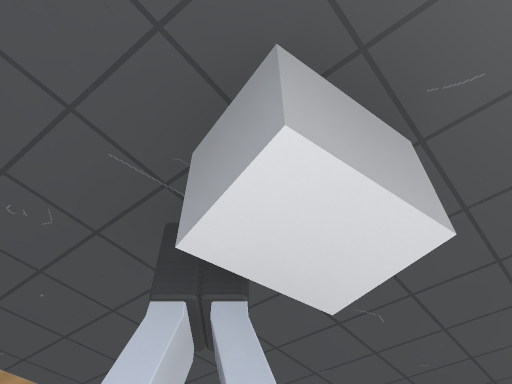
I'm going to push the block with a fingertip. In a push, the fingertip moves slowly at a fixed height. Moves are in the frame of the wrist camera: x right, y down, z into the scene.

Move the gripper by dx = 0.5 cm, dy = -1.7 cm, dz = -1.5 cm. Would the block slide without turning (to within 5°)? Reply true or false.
false

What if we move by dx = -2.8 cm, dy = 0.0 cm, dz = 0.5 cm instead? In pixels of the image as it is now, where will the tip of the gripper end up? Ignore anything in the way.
(98, 249)

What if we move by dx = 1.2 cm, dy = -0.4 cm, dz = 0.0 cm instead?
(261, 235)
